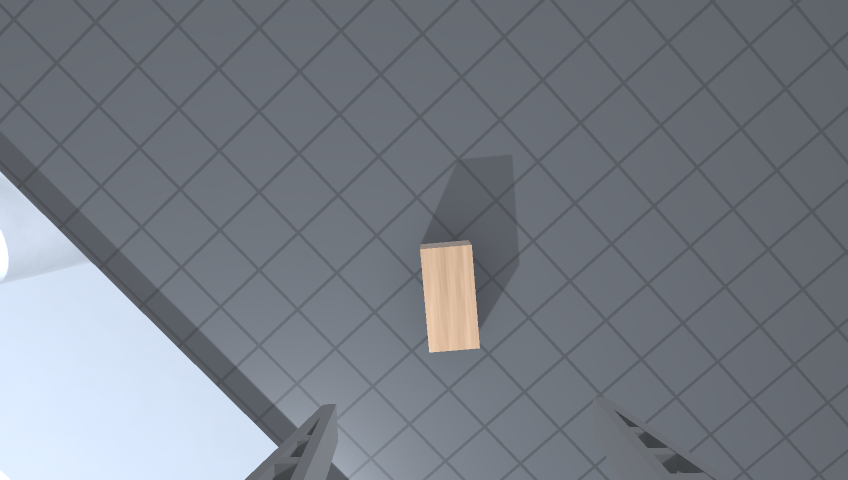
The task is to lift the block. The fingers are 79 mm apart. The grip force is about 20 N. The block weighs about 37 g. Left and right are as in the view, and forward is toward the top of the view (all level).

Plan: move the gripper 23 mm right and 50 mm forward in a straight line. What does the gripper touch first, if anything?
Nothing
